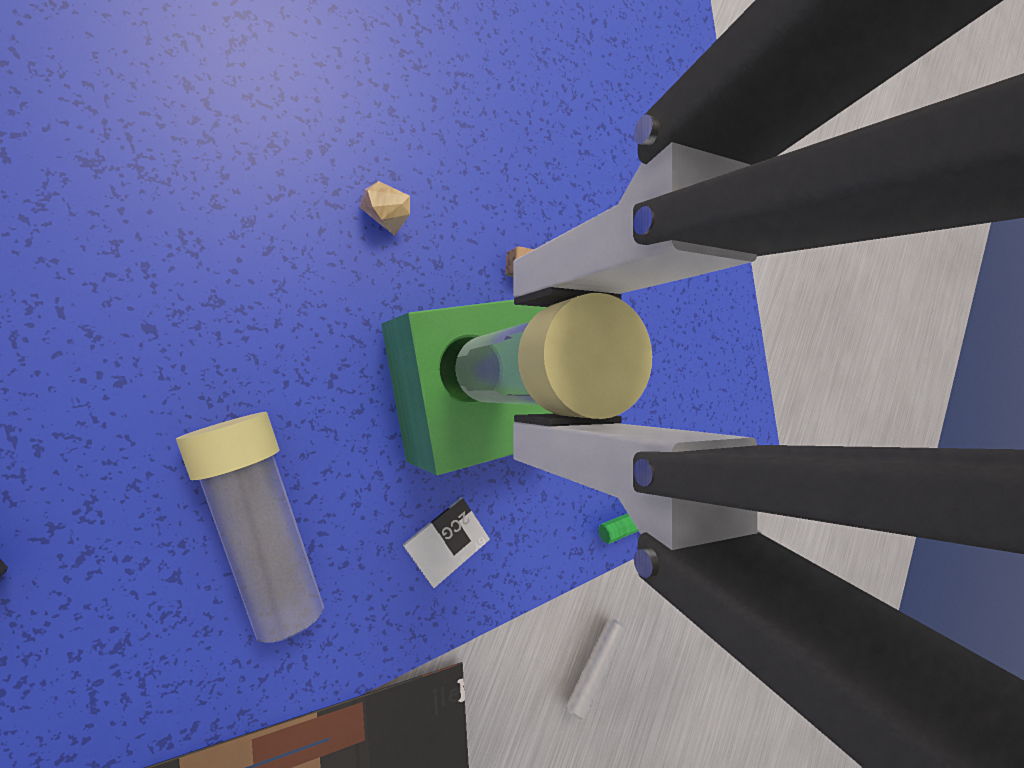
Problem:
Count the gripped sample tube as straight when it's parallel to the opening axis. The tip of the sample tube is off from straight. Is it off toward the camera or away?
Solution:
away

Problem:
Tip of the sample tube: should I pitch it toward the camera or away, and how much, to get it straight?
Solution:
Toward, 5°

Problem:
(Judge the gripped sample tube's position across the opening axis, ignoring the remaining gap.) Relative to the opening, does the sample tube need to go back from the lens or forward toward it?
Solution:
Forward toward the lens, 1.6 mm.

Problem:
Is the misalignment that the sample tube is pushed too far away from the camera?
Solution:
Yes
